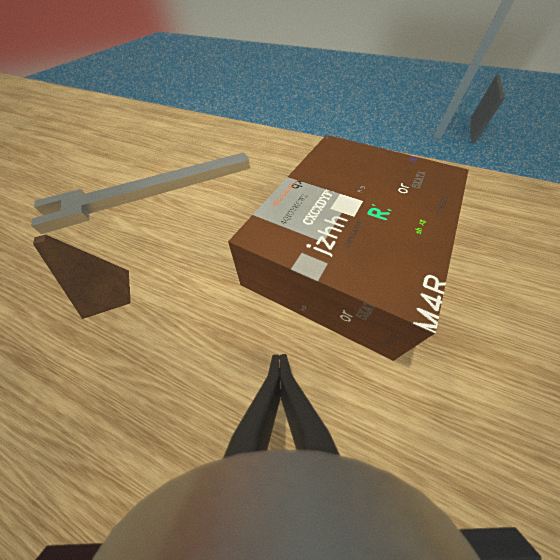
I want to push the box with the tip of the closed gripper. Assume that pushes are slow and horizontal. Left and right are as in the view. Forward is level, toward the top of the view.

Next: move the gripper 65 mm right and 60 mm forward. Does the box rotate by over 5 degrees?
Yes.

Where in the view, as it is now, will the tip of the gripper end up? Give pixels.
[362, 286]

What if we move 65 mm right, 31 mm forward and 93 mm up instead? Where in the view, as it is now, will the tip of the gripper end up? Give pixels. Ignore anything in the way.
[445, 222]

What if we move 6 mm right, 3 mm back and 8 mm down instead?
[288, 373]
